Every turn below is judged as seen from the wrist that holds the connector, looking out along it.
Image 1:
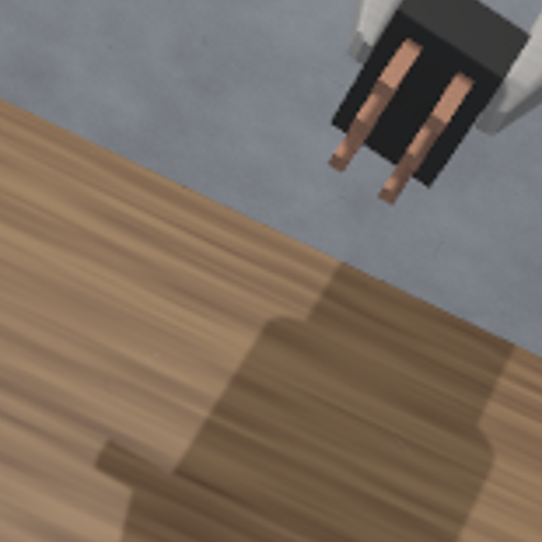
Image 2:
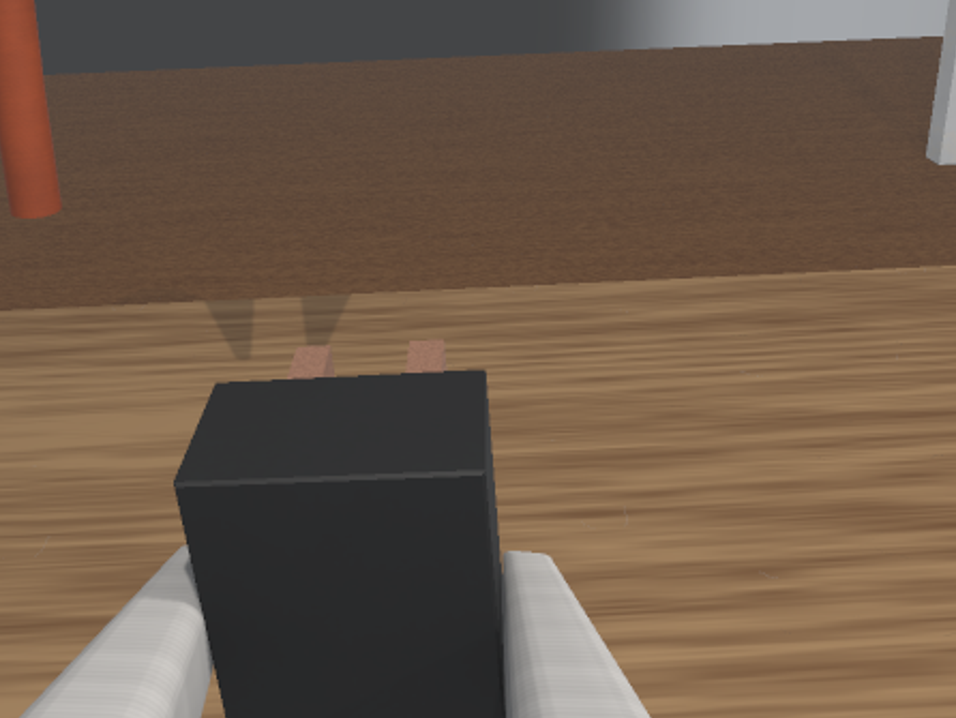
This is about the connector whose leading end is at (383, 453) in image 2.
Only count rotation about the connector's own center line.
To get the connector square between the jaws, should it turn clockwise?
Yes
